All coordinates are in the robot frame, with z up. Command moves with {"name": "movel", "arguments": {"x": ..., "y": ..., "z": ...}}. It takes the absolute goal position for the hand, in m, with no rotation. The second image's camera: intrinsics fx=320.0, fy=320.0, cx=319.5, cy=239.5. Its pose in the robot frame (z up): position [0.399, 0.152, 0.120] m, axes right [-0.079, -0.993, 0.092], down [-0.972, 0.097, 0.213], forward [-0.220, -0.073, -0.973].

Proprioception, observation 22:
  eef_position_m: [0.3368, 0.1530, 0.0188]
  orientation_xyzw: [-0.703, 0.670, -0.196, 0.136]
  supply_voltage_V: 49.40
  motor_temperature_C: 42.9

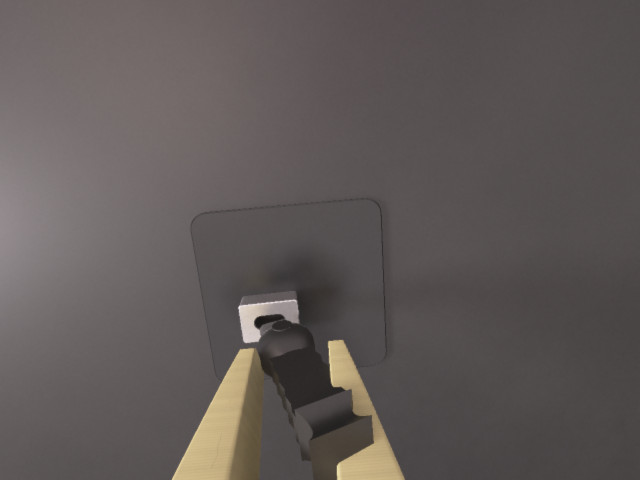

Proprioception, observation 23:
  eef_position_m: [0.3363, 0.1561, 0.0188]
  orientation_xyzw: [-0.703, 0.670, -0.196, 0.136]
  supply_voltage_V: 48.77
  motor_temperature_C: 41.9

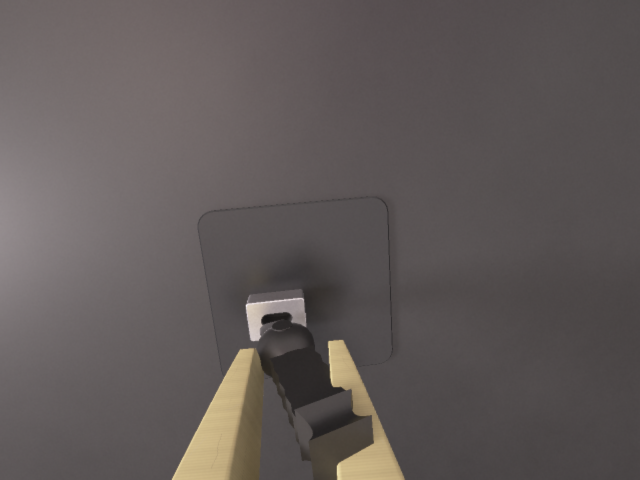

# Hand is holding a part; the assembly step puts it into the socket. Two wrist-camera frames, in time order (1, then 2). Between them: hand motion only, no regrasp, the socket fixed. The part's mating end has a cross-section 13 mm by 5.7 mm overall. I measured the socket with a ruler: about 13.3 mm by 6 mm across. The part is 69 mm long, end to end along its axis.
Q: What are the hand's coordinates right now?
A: [0.3363, 0.1561, 0.0188]
